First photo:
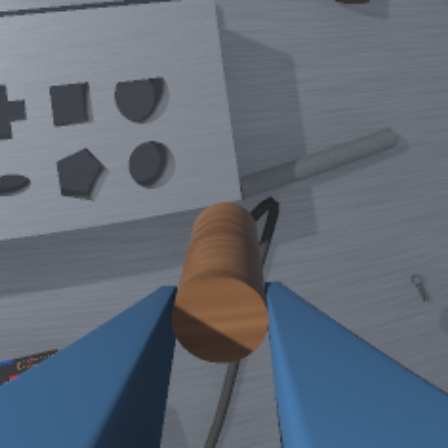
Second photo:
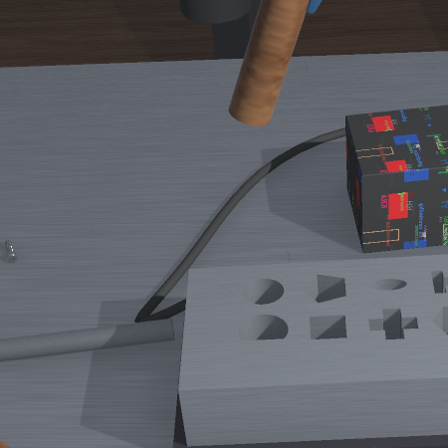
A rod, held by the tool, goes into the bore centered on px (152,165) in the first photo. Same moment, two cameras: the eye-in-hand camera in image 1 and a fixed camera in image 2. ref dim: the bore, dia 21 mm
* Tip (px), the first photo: (225, 233)
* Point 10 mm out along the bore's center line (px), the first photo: (157, 167)
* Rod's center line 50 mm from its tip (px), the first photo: (221, 287)
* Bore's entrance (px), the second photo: (263, 291)
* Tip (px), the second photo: (249, 114)
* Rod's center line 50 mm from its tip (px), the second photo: (280, 14)
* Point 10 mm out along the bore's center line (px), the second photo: (261, 275)
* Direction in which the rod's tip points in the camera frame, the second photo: [-0.27, 0.74, 0.61]
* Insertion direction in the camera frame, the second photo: [0.08, 0.76, 0.65]
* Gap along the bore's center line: 0.0923 m
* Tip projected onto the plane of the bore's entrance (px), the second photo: (263, 275)
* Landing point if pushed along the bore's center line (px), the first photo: (156, 195)
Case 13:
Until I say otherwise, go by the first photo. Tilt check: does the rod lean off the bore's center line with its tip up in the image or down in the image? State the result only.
Up
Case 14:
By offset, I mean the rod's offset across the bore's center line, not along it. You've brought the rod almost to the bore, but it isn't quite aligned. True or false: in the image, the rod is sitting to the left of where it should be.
False
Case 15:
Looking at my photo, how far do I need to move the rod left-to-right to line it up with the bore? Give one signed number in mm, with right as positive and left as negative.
-2.0 mm
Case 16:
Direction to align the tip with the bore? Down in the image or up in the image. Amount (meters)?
Up, 0.0134 m
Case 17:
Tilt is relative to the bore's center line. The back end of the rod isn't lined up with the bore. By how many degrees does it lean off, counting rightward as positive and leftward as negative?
-20°
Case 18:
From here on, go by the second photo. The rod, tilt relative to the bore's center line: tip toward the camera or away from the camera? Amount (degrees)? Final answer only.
0°
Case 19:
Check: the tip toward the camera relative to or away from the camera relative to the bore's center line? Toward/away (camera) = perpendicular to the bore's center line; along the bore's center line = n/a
Away
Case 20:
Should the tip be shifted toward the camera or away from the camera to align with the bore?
Toward
